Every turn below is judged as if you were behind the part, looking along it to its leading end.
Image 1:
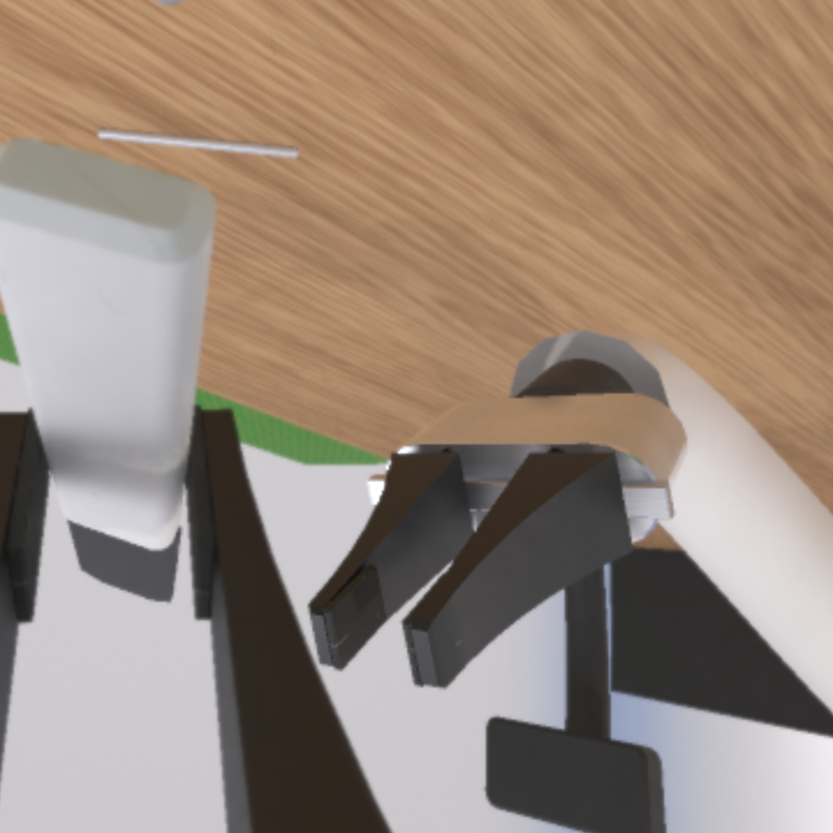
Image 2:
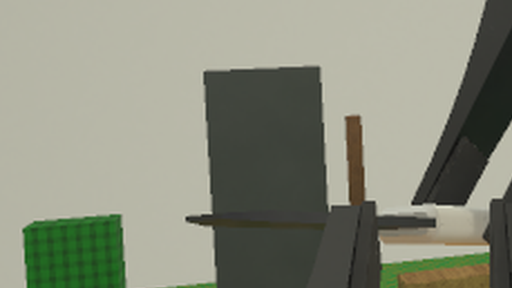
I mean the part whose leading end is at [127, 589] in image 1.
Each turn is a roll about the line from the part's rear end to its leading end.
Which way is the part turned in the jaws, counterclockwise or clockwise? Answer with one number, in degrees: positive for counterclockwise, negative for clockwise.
-20

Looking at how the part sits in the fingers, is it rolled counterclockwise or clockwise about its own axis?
Clockwise
